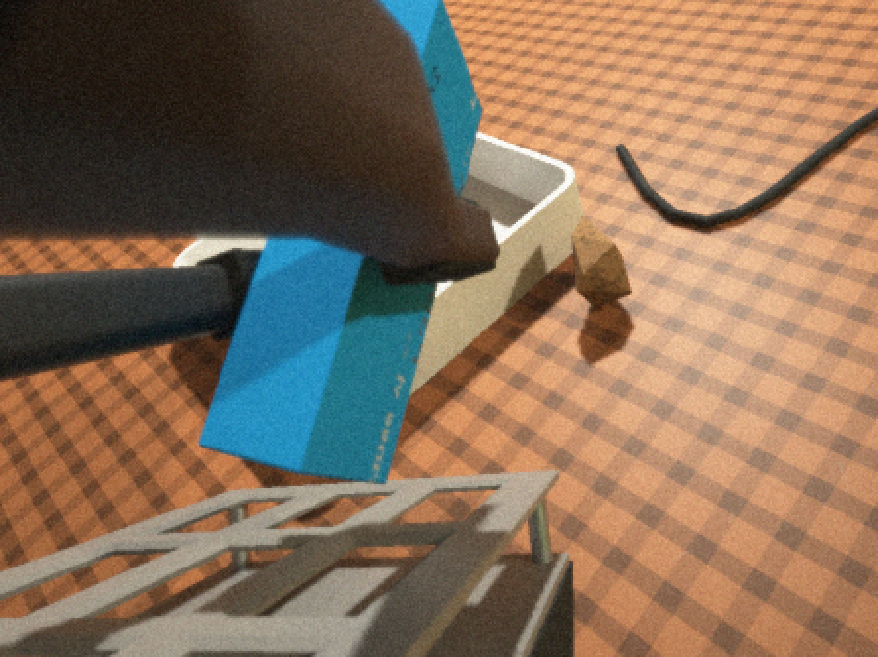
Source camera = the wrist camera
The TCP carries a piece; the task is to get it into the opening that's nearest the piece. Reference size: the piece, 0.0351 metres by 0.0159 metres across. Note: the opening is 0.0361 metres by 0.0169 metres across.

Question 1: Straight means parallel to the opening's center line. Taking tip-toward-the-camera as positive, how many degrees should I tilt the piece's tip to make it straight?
-5 degrees

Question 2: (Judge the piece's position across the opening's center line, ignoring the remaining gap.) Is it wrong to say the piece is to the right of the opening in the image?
Yes

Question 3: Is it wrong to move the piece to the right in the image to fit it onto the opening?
No

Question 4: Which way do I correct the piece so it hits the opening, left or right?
right

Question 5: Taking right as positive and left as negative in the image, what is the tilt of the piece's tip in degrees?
-21°

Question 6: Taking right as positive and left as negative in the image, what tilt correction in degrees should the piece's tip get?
21°
